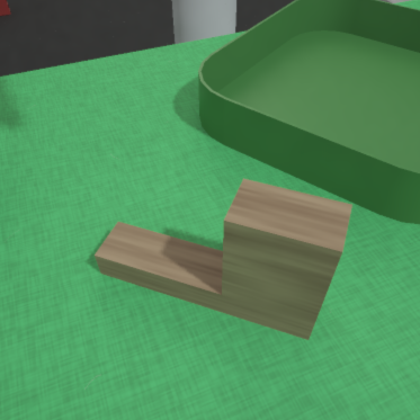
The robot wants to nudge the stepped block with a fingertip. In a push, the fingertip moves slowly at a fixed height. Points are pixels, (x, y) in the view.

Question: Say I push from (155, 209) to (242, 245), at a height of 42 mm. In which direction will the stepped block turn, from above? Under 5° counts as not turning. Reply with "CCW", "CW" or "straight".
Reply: straight
